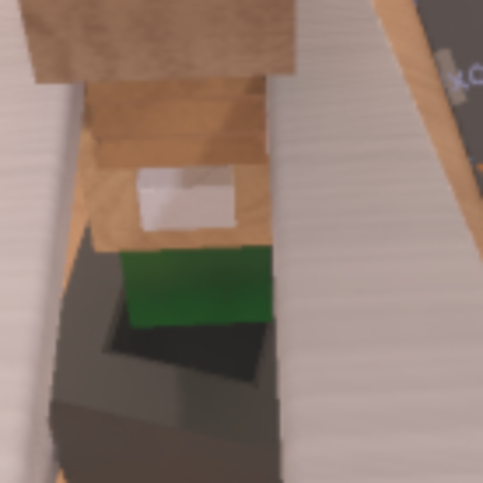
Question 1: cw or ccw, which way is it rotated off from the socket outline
ccw
